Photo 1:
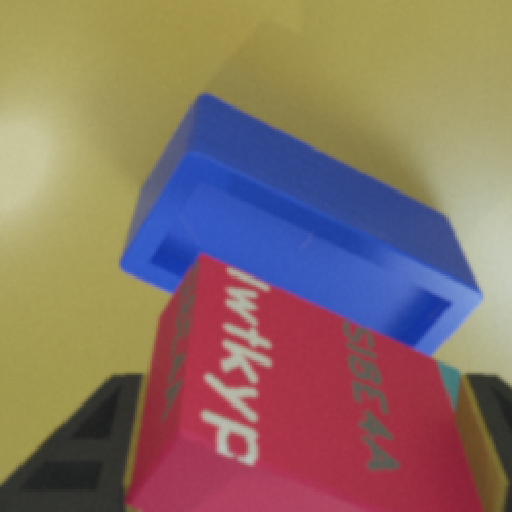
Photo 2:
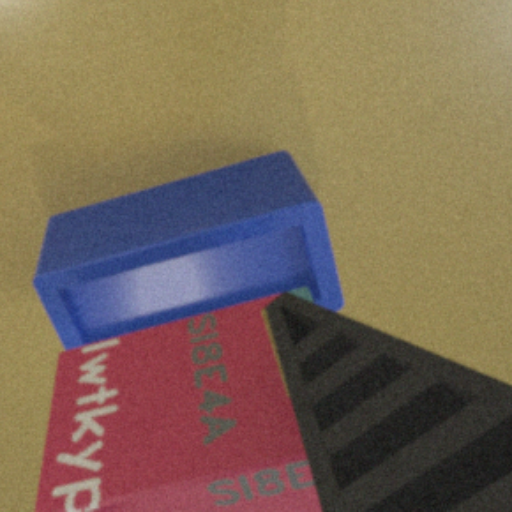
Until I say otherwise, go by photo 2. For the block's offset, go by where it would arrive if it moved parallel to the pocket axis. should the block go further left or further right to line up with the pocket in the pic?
further right
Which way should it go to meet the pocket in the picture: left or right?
Right
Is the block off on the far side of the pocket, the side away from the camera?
No
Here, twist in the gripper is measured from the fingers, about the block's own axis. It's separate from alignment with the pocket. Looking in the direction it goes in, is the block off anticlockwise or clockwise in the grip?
clockwise
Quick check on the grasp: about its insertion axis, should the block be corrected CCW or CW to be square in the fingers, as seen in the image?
CCW
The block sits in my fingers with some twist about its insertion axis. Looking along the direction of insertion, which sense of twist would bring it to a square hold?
Counterclockwise
